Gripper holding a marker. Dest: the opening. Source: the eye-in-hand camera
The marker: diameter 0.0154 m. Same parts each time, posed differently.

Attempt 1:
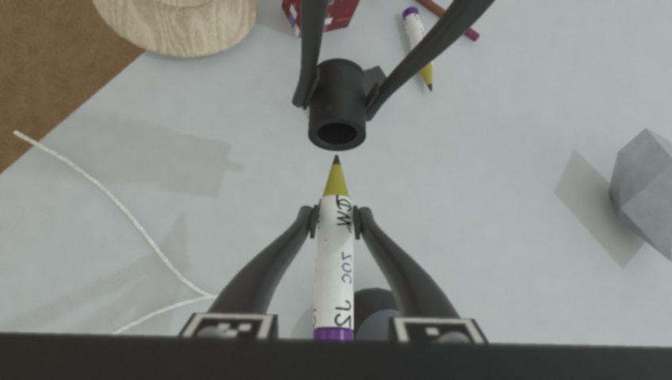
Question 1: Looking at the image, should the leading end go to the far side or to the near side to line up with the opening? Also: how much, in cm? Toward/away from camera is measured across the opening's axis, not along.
0.00 cm
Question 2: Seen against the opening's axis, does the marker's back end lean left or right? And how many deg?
0°
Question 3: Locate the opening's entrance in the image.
(337, 135)
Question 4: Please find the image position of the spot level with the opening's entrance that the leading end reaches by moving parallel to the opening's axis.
(337, 135)

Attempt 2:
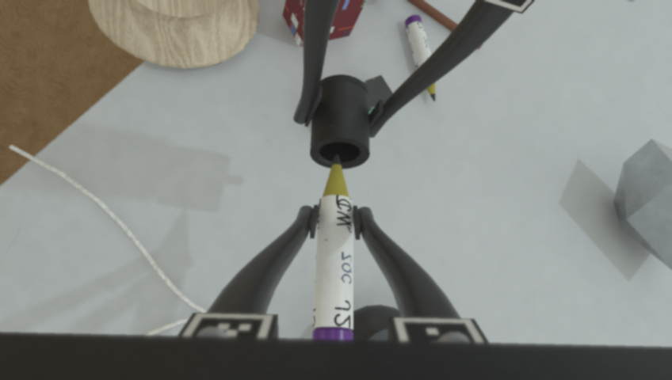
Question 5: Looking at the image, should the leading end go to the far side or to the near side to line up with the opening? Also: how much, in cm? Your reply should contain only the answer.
0.00 cm
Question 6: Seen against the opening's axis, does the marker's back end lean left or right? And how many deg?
0°
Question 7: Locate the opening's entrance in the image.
(339, 154)
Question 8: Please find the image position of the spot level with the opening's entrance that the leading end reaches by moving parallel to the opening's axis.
(336, 154)

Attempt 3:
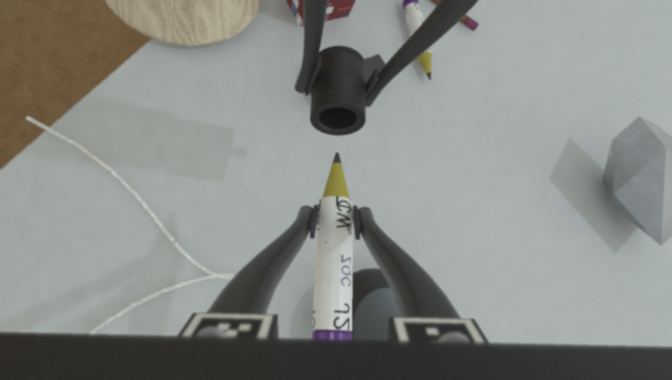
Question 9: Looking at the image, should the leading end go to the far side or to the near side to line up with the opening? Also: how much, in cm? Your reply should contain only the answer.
Far side, 0.66 cm
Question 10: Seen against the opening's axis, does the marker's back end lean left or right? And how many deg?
0°
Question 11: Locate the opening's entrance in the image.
(337, 120)
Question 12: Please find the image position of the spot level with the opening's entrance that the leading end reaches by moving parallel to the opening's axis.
(338, 112)

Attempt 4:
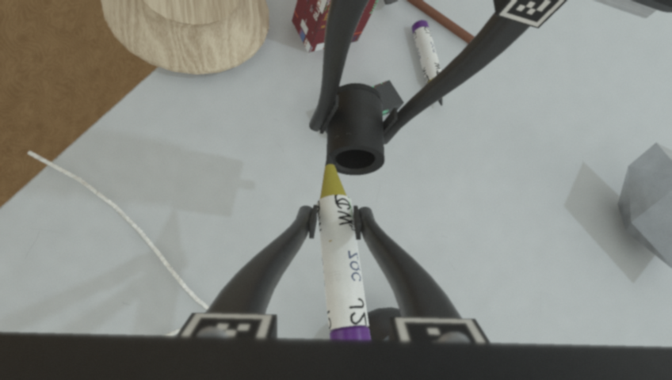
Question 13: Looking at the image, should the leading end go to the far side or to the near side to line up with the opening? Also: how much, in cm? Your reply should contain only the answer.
Far side, 0.56 cm
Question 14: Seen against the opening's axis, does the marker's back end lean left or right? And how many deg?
Right, 7°
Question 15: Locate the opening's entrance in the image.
(355, 161)
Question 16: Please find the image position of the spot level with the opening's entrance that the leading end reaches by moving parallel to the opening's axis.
(328, 155)
